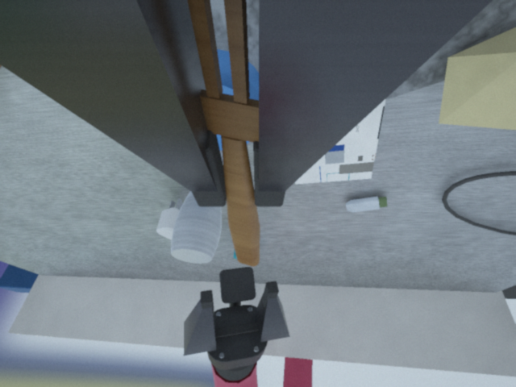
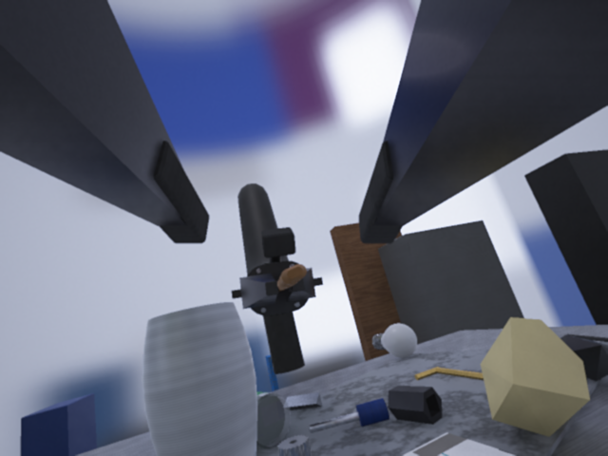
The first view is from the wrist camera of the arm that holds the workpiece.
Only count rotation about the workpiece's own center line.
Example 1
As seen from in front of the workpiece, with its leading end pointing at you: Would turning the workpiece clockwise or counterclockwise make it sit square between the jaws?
Clockwise

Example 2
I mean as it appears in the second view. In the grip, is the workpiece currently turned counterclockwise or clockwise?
Counterclockwise

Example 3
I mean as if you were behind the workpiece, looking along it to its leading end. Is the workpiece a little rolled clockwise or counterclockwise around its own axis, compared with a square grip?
Clockwise
